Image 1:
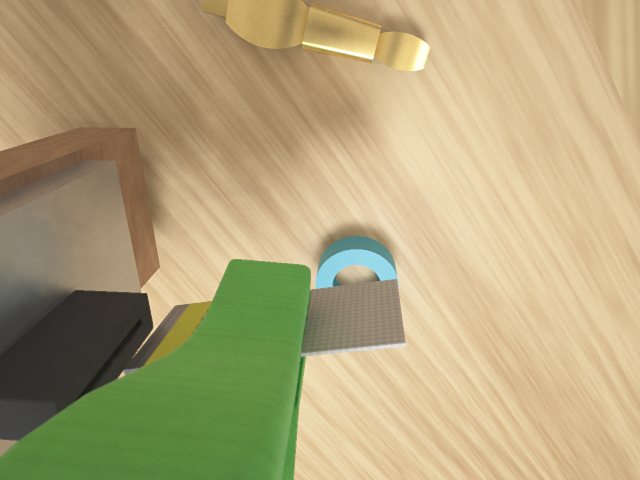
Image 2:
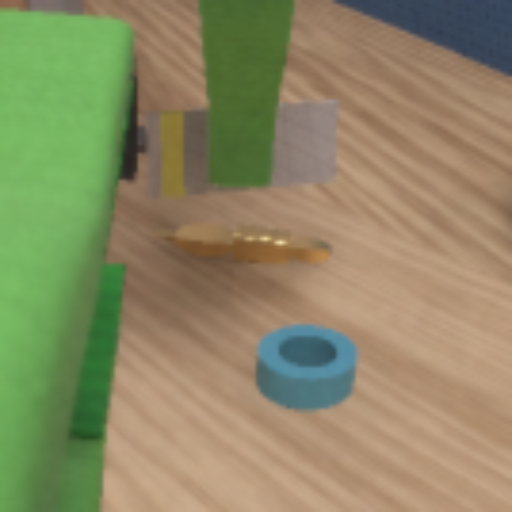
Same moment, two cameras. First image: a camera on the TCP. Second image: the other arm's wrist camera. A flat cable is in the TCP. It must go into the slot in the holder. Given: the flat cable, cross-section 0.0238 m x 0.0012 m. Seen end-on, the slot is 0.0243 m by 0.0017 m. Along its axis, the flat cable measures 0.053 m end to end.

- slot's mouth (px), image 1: (114, 357)
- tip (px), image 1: (152, 336)
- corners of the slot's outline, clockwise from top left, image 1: (141, 317), (143, 323), (78, 409), (75, 401)
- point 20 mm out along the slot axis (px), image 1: (215, 362)
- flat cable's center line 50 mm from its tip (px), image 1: (383, 310)
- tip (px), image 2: (146, 156)
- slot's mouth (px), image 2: (135, 118)
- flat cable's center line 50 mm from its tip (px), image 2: (324, 142)
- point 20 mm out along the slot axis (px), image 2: (211, 118)
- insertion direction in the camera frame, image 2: [-1.00, -0.01, 0.04]
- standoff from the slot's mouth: 2.9 mm
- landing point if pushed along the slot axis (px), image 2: (135, 156)
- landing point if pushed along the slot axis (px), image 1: (139, 335)
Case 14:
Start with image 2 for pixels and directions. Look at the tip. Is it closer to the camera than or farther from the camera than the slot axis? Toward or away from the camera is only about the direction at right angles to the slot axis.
farther
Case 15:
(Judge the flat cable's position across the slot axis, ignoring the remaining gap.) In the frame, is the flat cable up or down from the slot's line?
It's down from the line in the frame.
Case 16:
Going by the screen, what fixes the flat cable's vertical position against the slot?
Bring it higher
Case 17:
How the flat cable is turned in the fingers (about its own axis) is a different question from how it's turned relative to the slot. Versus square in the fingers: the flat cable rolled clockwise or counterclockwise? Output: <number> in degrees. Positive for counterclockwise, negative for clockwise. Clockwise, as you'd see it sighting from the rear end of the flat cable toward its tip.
-12
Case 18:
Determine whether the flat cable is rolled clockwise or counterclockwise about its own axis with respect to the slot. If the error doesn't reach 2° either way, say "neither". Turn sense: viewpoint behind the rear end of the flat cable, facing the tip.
clockwise
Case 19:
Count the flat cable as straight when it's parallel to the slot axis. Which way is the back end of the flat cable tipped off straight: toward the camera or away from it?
The back end is tipped away from the camera.
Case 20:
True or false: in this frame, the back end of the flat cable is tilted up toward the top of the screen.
True
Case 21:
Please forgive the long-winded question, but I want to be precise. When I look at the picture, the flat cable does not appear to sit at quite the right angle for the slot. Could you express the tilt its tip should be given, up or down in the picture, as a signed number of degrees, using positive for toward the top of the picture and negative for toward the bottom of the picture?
+5°
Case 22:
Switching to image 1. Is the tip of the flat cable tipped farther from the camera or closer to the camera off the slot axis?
farther
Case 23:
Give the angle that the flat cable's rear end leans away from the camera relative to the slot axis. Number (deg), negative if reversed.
-8
